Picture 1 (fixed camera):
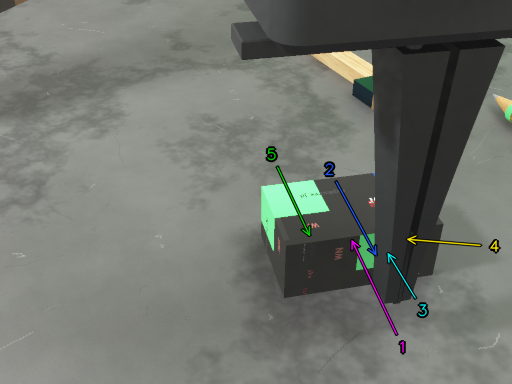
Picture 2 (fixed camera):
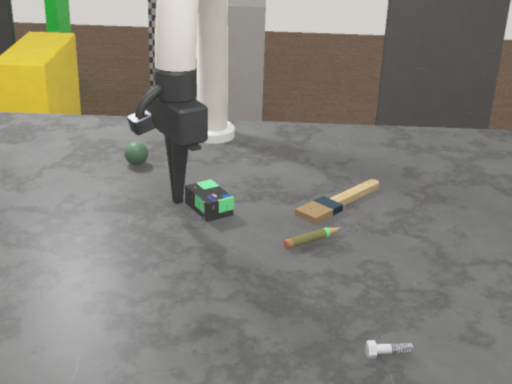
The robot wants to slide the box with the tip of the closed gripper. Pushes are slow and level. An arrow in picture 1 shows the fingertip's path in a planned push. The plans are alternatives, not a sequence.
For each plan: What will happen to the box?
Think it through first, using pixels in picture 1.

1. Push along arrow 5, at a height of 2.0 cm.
Center of mass: (346, 230)
Path: (277, 167) to (309, 235)
Looking along the push, its line passes 2.1 cm right of the center of mass.
Pushing on the right turns it counterclockwise.
Answer: It slides, and turns counterclockwise by about 35° (seen from above).

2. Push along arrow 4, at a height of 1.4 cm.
Center of mass: (346, 230)
Path: (480, 245) to (407, 239)
The line of the push goes through the center of mass.
That leaves almost no lever to turn it.
Answer: It slides along with almost no turn.

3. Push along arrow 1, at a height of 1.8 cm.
Center of mass: (346, 230)
Path: (396, 334) to (352, 241)
The line of the push goes through the center of mass.
That leaves almost no lever to turn it.
Answer: It slides along with almost no turn.
